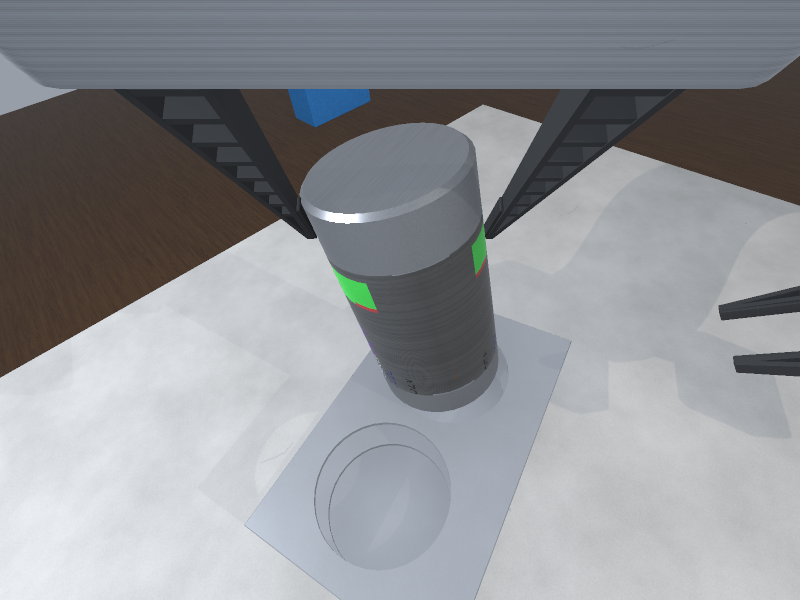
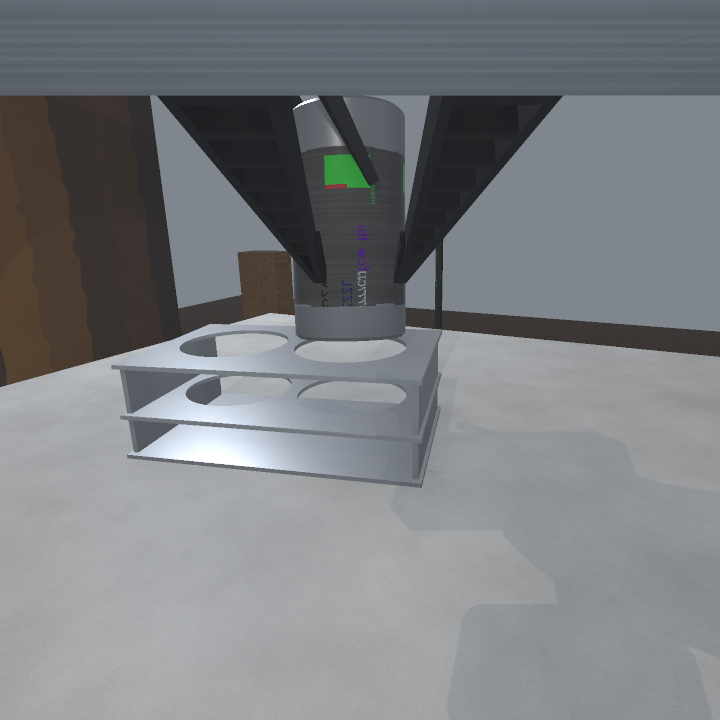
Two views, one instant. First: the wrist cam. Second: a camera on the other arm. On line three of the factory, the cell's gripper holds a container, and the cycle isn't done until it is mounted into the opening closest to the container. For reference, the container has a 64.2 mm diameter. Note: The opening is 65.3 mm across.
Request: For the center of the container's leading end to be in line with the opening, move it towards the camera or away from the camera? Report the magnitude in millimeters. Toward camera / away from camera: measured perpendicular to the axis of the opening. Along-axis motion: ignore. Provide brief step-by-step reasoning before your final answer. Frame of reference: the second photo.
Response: The second photo: leading end at (350, 336), opening at (350, 346)
The first photo: leading end at (440, 361), opening at (449, 368)
Let g be the gap along the axis, d the offset away from the second photo's camera, and s the offset to the right in the second photo
s ≈ 0.4 mm
In the second photo it looks 6.0 mm out along the axis: 0.97 g + 0.26 d = 6.0
In the first photo it looks -5.1 mm across the axis (right is positive): -0.98 d + 0.19 s = -5.1
Solving: g = 4.8 mm, d = 5.3 mm
Final answer: Towards, 5.3 mm

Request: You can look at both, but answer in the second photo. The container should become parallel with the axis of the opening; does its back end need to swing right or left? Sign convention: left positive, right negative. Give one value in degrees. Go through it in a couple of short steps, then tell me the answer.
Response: Leading end at (350, 336)
50 mm back along its center line: (349, 249)
If it were straight, that would be at (347, 249)
The difference has a component of 1.5 px right
At about 1.76 px/mm, that's 1.5 / 1.76 = 0.9 mm
Its back end leans asin(0.9 / 50) = 1° that way, so its leading end points left
Final answer: 1

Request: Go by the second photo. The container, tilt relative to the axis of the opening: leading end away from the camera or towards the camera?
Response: Towards
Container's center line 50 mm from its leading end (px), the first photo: (423, 302)
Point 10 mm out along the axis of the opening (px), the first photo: (449, 358)
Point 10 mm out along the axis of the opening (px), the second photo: (349, 329)
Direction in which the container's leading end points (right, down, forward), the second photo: [0.02, 0.99, 0.14]
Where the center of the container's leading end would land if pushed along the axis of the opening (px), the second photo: (350, 344)
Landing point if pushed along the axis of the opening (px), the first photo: (440, 366)

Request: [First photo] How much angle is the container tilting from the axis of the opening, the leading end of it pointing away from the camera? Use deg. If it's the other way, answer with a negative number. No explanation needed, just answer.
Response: -3

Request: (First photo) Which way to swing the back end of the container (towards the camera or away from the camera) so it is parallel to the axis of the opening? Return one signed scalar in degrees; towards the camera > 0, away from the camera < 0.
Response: 3
